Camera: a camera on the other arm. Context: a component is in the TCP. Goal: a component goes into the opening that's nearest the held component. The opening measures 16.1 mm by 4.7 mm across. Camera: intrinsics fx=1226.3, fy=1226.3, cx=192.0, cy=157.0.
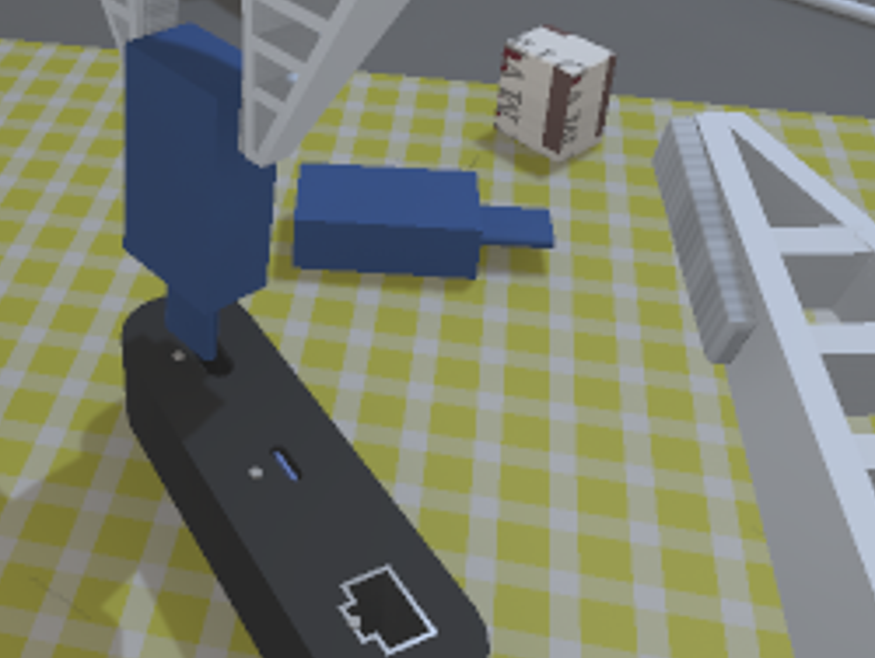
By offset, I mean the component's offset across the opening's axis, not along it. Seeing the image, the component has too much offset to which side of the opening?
The left
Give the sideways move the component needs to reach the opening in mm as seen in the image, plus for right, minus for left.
+3 mm
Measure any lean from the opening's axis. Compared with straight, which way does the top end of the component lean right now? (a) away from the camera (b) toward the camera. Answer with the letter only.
a
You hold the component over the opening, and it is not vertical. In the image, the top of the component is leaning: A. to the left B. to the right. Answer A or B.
B
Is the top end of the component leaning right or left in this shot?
Right.
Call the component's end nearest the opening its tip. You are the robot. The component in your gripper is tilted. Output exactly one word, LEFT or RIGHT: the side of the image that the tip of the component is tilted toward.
LEFT
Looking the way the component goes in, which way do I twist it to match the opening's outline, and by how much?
Clockwise, 14°
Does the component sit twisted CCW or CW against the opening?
It sits twisted 14° CCW.
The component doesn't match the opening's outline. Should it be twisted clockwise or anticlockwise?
clockwise
